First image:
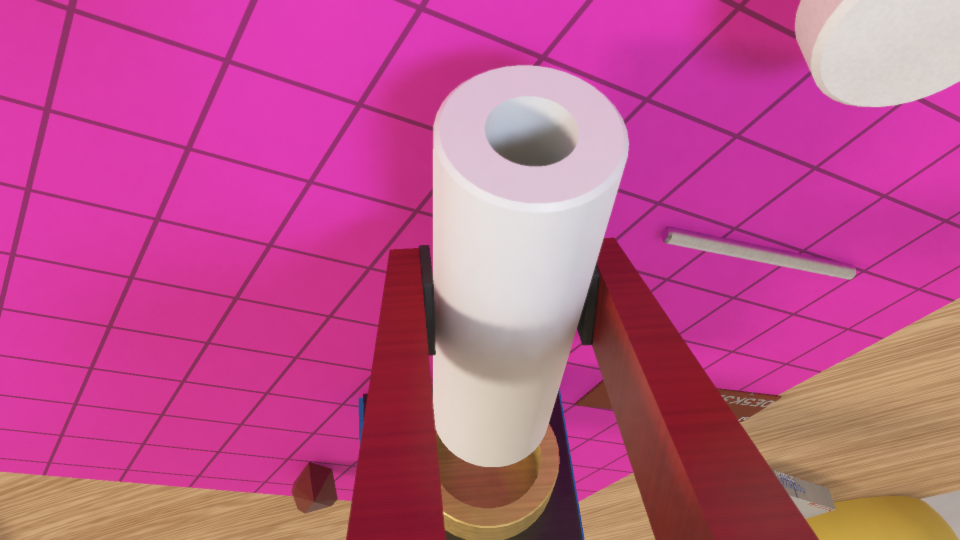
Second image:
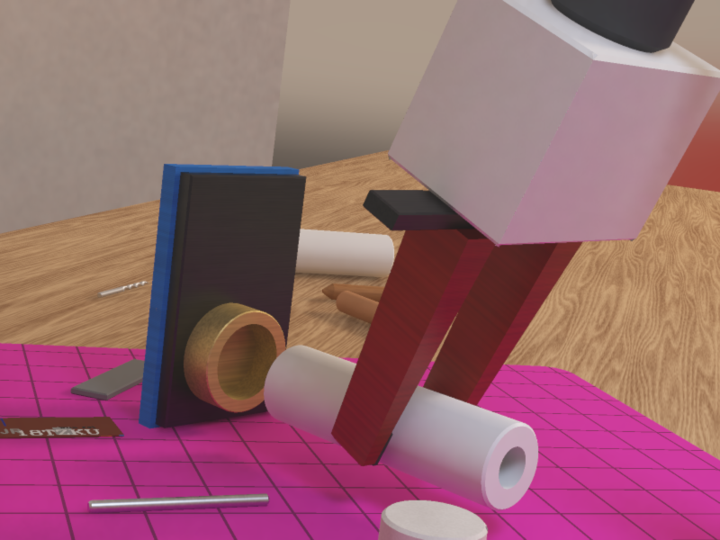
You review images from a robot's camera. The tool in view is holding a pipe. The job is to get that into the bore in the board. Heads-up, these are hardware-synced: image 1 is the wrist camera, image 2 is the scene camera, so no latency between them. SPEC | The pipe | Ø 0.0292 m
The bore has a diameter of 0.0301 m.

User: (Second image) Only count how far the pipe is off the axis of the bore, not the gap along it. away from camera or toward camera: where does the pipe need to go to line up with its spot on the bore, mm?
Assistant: toward camera, 0.7 mm

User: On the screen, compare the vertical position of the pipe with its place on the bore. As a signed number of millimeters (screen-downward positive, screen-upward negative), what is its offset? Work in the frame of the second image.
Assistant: +1.3 mm

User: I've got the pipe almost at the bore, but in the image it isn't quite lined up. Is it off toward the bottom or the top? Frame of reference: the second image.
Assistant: bottom
